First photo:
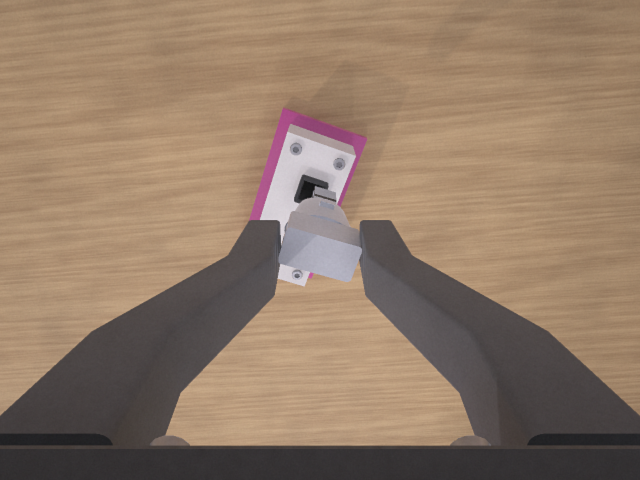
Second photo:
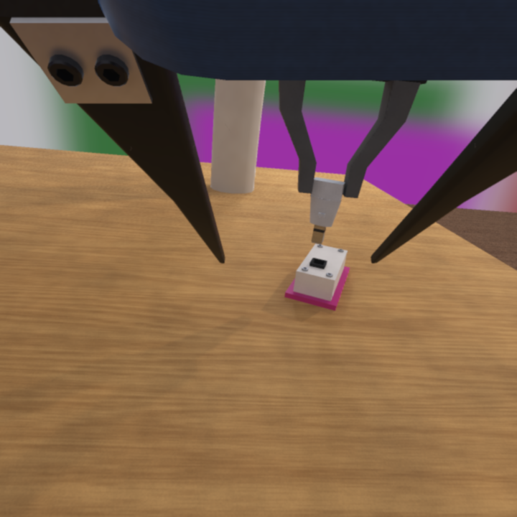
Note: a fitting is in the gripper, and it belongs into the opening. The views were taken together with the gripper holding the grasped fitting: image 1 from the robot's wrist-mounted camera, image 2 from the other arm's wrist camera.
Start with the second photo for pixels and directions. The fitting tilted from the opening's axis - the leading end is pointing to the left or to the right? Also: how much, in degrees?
1 deg left
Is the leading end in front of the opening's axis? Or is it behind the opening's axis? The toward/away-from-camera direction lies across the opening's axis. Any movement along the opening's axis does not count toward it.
in front
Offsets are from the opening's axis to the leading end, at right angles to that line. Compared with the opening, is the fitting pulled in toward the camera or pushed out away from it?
Pulled in
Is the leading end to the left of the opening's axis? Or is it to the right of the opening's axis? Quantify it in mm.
4 mm left
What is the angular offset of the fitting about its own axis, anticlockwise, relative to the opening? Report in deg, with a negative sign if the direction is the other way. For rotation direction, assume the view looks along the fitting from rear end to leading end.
+3
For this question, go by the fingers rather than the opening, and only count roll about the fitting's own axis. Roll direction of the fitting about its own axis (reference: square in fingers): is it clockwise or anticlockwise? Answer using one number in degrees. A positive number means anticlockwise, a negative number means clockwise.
-17
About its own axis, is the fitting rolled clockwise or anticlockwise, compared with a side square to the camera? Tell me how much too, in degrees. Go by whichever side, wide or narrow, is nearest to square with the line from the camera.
Can't tell exactly from this view: somewhere between 21 deg clockwise and 22 deg anticlockwise. A closer look or another angle would help.
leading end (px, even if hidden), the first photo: [322, 198]
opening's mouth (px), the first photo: [311, 193]
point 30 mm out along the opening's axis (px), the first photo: [309, 220]
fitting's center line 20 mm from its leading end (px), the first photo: [321, 217]
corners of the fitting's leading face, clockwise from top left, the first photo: [316, 187], [333, 192], [328, 208], [311, 203]
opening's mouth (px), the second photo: [318, 261]
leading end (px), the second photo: [317, 242]
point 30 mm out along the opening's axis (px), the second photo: [324, 226]
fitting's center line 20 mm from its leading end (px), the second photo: [321, 217]
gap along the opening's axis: 18 mm
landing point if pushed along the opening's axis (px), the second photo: [313, 263]
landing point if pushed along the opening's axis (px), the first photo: [322, 183]
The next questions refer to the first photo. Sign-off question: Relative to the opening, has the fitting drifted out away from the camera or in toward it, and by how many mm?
In toward the camera, 5 mm
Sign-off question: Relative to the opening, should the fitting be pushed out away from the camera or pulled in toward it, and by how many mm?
Out away from the camera, 5 mm
